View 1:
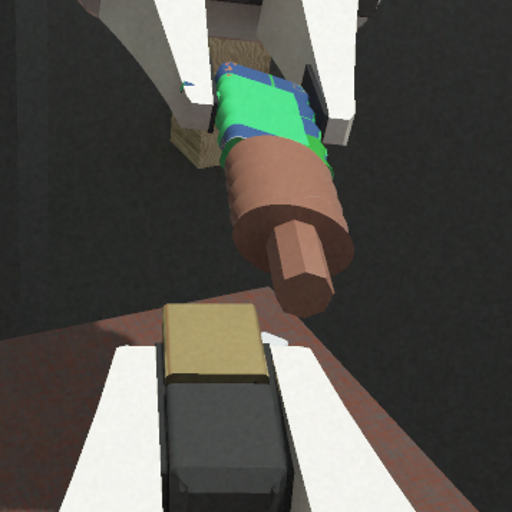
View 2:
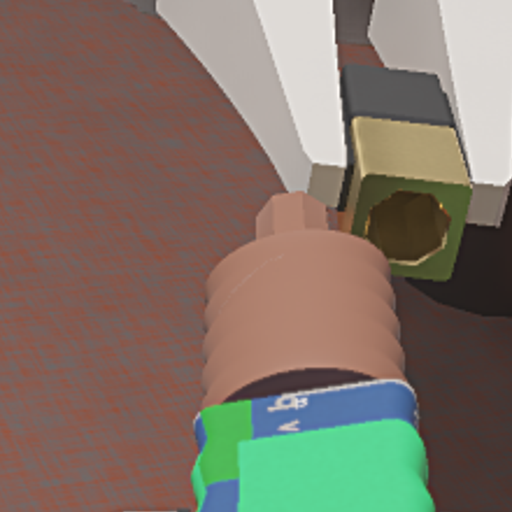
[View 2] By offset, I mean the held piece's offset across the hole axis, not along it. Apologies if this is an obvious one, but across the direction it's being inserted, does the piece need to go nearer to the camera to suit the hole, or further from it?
further
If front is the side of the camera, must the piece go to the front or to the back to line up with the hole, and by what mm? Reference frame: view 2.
To the back, 7.5 mm.
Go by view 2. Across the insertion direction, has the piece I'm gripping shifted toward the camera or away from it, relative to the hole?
It has shifted toward the camera.
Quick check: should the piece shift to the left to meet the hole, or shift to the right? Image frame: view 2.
It should shift to the right.
